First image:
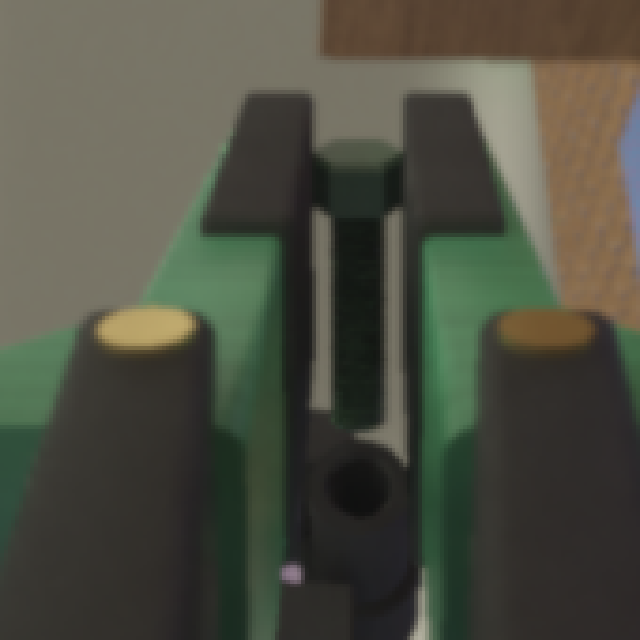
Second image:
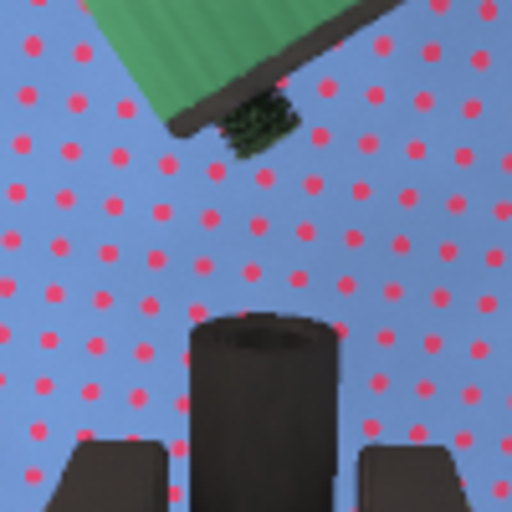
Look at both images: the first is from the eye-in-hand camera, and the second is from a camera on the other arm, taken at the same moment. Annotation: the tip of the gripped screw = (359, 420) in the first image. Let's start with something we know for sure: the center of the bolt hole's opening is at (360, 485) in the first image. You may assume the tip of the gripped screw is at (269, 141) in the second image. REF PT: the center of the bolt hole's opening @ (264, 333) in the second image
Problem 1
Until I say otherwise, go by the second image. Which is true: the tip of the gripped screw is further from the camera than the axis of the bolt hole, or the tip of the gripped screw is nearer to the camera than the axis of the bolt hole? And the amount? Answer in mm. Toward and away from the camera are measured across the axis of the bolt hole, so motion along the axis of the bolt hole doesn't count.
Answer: 0.0 mm
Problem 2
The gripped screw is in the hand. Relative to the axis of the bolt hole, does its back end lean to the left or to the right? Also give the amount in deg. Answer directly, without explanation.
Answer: 32.3° left
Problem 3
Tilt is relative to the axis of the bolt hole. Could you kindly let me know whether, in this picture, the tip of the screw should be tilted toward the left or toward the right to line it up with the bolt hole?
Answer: The tip should be tilted toward the left.
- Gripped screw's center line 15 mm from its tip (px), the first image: (358, 258)
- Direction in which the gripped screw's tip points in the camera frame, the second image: [0.52, 0.81, 0.26]
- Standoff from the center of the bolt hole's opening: 12.1 mm
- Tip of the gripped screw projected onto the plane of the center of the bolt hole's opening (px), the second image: (266, 334)
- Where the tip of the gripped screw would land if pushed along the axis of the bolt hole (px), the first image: (359, 486)
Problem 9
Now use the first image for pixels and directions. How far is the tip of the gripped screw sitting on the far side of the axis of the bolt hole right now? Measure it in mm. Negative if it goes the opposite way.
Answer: -0.1
